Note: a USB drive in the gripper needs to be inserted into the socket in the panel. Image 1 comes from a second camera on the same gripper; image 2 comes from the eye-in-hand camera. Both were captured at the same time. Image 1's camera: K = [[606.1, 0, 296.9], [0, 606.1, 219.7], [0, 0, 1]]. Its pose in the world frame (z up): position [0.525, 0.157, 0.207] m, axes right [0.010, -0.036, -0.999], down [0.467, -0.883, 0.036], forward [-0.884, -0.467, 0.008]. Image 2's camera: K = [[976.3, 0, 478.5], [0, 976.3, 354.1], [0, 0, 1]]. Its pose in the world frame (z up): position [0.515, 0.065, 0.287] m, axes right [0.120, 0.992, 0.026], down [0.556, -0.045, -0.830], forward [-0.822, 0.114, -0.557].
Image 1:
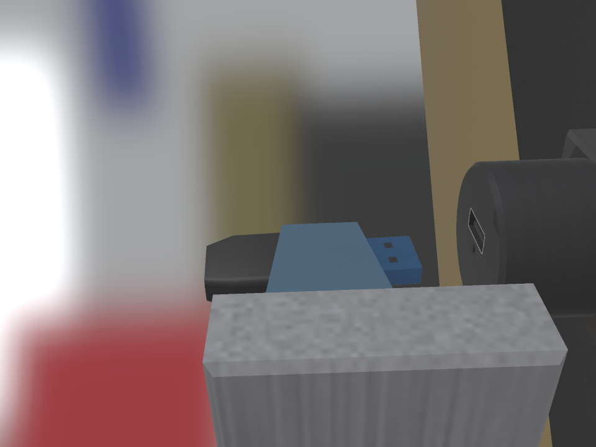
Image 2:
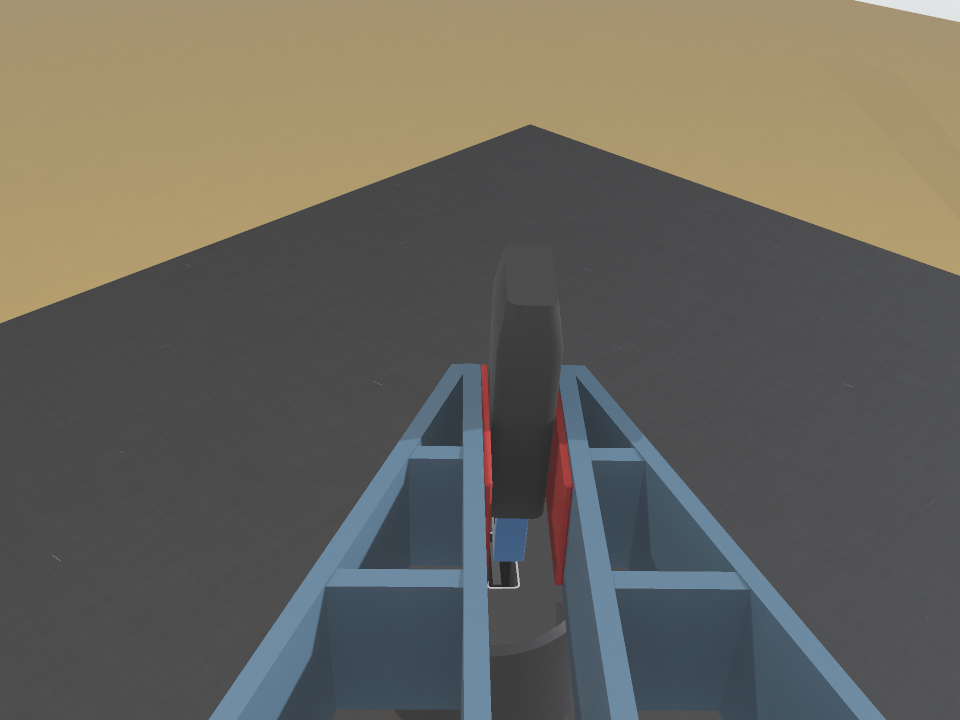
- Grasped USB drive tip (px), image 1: [415, 258]
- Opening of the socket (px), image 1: [476, 230]
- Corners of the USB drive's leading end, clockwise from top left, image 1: [409, 235], [422, 267], [420, 283], [407, 250]
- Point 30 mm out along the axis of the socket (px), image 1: [349, 235]
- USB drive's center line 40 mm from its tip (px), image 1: [235, 270]
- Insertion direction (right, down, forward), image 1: [1.00, -0.04, -0.01]
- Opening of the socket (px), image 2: [500, 559]
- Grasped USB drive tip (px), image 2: [507, 531]
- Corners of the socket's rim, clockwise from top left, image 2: [484, 533], [512, 533], [518, 586], [488, 587]
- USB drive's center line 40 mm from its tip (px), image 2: [526, 315]
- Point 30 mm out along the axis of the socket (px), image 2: [508, 418]
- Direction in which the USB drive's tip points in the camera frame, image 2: [-0.04, 0.79, 0.61]
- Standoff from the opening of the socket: 16.2 mm
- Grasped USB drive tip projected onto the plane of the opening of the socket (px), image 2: [502, 605]
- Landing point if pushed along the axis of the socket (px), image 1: [487, 256]
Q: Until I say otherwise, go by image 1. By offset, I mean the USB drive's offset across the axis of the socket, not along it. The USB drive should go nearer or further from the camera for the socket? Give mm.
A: Further, 8.0 mm.
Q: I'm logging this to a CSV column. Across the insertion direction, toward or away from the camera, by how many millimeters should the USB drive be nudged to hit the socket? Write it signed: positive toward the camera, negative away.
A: -8.0
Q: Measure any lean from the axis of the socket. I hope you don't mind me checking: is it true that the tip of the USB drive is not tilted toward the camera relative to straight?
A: Yes
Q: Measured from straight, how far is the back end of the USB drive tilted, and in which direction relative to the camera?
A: 4°, toward the camera
